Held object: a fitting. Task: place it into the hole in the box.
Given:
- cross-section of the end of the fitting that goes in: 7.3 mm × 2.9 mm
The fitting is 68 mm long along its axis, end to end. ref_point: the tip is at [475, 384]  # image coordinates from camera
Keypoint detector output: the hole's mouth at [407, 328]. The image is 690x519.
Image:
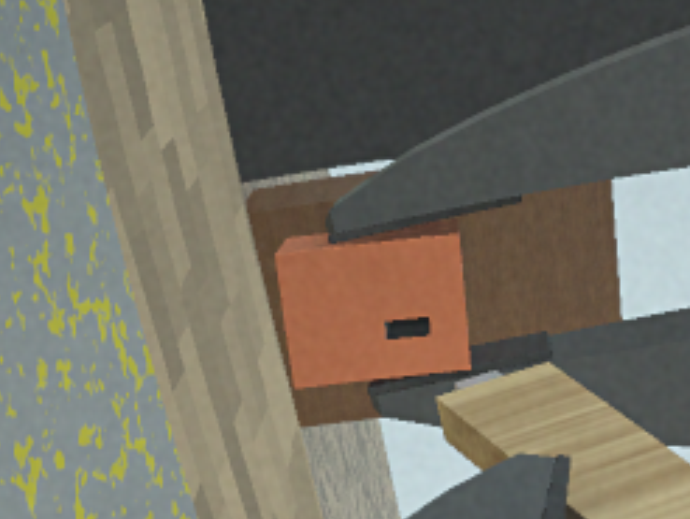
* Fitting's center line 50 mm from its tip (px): [626, 501]
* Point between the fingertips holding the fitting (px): [656, 514]
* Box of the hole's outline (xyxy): [384, 316, 431, 340]
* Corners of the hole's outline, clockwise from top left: [384, 321], [429, 316], [431, 335], [386, 340]
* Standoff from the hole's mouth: 20 mm
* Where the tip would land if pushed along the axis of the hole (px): [473, 349]
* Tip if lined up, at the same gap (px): [403, 361]
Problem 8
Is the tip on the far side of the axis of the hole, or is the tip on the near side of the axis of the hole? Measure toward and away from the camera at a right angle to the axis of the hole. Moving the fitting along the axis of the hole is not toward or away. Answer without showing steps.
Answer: Far side
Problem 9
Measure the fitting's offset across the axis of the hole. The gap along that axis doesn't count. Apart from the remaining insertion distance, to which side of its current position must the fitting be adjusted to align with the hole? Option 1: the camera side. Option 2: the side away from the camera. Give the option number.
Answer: 1
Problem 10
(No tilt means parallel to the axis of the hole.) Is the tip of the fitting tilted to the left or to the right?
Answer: The tip is tilted to the left.
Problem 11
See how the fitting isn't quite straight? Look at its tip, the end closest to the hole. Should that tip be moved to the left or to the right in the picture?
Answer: Right
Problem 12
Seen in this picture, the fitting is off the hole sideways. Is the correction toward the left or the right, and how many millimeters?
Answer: Toward the left, 11 mm
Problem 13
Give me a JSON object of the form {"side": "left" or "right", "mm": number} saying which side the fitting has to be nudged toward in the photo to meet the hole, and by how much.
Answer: {"side": "left", "mm": 11}
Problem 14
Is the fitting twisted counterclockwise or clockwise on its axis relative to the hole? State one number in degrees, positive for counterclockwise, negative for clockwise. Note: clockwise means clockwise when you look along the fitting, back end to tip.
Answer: 6
